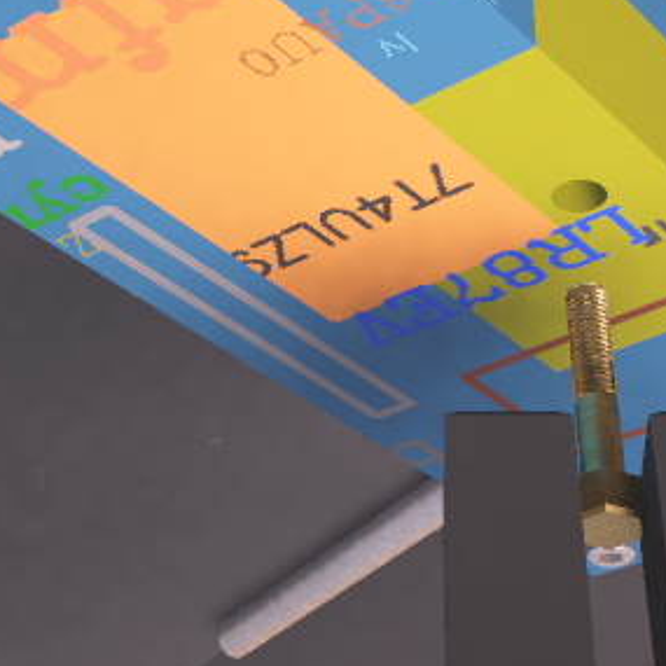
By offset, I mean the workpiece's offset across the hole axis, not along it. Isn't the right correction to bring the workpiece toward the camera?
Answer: Yes

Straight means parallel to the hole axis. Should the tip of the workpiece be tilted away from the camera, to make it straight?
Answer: No

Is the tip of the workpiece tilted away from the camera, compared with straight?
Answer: Yes

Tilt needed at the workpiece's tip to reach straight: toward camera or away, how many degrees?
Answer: Toward, 5°
